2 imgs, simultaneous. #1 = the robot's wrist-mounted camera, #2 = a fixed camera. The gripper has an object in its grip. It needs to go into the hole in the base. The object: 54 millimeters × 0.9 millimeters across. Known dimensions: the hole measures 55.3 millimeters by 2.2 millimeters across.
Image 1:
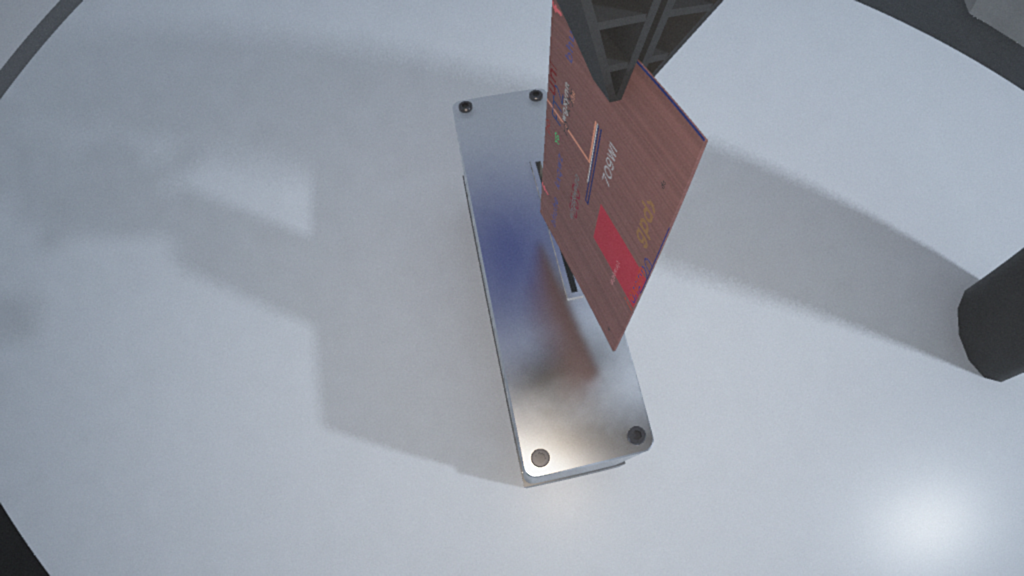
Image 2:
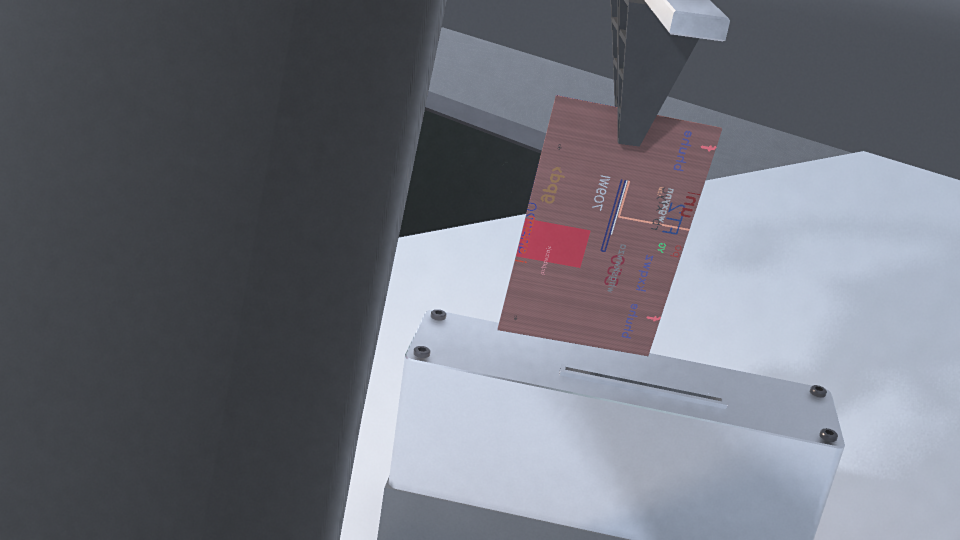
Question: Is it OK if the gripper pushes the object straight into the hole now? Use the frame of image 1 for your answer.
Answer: Not yet. Swing the object's rear end 4° toward the camera, pivoting on its tip. Roll it 10° clockwise, as seen from its rear end. Shift the object 9.3 mm left and 25.0 mm away from the camera. Then guide it straight in.
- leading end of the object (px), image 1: [575, 276]
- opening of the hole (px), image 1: [555, 221]
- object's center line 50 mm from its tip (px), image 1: [596, 169]
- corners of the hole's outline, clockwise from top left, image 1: [535, 162], [540, 161], [577, 291], [571, 292]
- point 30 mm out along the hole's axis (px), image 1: [560, 170]
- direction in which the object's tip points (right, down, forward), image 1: [0.01, 0.47, 0.88]
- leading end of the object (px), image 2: [573, 343]
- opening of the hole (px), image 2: [643, 384]
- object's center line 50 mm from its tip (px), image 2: [610, 214]
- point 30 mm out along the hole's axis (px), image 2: [661, 307]
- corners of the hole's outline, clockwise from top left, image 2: [566, 366], [721, 398], [721, 401], [565, 369]
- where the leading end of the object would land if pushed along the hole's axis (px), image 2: [568, 368]
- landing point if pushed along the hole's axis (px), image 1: [572, 289]
